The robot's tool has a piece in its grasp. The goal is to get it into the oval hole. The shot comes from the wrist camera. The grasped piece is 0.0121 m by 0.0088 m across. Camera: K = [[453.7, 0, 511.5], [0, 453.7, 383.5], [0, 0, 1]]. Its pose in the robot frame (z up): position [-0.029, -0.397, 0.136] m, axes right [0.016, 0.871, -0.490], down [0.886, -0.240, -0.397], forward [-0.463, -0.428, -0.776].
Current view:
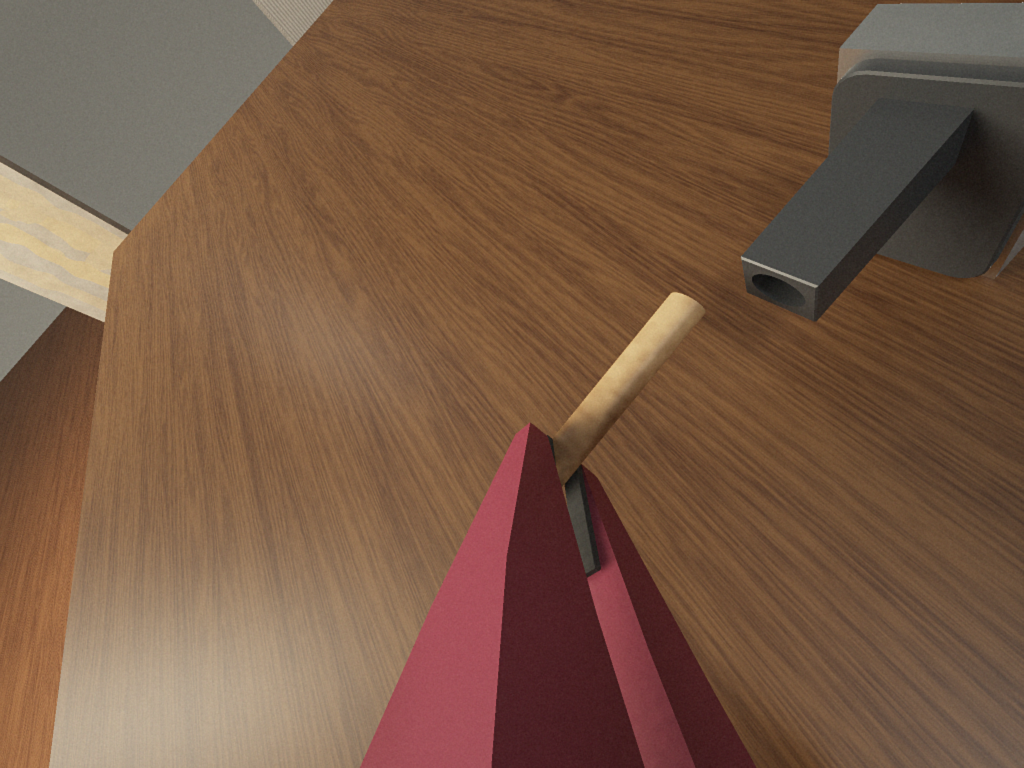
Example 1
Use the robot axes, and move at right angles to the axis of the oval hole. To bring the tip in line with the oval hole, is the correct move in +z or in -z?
-z
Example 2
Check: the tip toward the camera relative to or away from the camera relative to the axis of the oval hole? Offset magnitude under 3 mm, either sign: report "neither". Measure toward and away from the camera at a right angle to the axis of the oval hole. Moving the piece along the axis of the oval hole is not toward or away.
away
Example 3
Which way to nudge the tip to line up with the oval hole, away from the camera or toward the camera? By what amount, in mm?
4.2 mm toward
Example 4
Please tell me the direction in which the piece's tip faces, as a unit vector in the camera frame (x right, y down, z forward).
[0.62, -0.78, -0.07]
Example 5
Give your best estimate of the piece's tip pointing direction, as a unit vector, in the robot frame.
[-0.65, 0.76, 0.06]
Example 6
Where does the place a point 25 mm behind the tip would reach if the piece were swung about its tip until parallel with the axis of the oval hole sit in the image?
[622, 377]
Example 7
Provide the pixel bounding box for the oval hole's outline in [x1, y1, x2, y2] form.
[751, 274, 805, 306]
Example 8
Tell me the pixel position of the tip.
[687, 303]
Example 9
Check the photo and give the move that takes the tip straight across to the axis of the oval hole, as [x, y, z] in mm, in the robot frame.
[11.1, 9.5, -2.4]
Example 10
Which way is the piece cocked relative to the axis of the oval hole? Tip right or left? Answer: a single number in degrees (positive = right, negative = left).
-1
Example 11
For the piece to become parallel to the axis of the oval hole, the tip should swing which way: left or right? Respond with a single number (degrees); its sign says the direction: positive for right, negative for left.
1
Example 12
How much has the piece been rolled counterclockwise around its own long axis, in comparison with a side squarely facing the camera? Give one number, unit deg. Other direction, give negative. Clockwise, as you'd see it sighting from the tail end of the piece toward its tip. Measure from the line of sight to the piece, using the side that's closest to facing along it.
-32
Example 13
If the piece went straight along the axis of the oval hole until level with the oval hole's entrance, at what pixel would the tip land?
[722, 262]
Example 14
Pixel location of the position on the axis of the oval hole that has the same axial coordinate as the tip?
[739, 333]
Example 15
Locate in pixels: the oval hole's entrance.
[777, 290]
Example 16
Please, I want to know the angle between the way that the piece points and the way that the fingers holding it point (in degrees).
70
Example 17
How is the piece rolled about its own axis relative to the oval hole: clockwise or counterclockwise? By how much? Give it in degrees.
30 degrees counterclockwise
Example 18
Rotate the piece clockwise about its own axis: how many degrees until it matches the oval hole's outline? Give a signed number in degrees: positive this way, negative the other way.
30
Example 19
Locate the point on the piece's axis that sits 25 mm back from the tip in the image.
[624, 380]
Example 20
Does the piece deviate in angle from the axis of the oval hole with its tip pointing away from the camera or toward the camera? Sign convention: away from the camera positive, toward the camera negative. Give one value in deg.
-3
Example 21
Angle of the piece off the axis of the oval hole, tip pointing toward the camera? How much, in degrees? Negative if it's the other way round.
3
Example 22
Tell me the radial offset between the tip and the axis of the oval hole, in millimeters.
14.8
